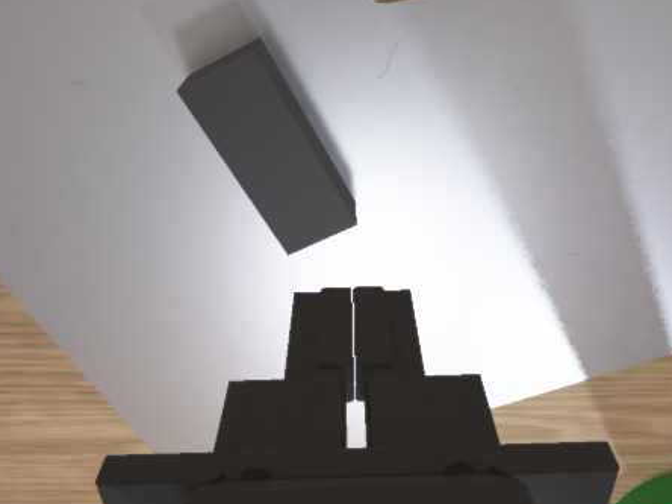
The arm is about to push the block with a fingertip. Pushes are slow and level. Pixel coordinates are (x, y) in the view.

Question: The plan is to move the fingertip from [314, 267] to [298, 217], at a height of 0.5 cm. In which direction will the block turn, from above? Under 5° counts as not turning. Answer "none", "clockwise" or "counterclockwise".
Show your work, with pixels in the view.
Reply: In the view, it goes mostly up.
The center of mass is at [274, 152]. Projected to the push's height, it's at [275, 147].
The push's line passes through the center of mass.
Pushing up, through the center of mass, slides it with almost no turn.
Answer: none
